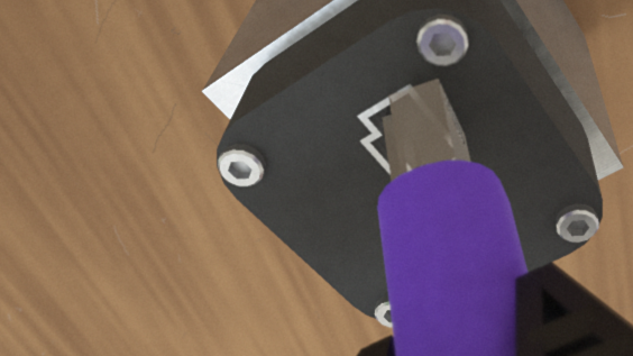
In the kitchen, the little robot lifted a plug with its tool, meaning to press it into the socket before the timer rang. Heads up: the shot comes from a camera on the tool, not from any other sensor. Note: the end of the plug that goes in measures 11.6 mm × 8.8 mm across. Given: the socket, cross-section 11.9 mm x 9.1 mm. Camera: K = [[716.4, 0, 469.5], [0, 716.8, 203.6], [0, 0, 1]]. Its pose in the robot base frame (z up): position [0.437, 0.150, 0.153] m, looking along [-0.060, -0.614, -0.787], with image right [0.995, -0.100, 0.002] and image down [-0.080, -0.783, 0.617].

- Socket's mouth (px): (413, 136)
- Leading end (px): (428, 114)
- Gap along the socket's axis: 2.1 mm
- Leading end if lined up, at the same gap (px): (412, 145)
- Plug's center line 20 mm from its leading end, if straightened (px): (420, 209)
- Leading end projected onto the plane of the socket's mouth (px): (428, 106)
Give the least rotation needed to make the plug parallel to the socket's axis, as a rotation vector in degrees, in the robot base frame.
[-17, -8, 0]
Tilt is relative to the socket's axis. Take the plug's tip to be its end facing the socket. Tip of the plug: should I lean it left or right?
Right.
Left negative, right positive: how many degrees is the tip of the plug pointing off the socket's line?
-12°
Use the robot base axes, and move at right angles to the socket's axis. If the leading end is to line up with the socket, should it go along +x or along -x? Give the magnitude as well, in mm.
2.7 mm -x
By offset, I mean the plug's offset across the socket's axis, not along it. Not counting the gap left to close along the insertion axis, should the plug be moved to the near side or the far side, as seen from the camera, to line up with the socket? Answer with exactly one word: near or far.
far
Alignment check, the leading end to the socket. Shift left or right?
Left
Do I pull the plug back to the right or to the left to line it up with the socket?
left
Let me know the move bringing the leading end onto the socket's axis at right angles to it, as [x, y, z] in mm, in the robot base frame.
[-2.7, -4.6, 0.0]
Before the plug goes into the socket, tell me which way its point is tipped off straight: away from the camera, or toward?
Toward
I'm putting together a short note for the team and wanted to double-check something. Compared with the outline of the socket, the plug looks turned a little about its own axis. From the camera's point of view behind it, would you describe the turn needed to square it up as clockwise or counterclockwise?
Counterclockwise
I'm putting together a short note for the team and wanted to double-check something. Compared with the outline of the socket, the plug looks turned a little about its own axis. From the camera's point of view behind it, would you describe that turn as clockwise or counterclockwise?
Clockwise
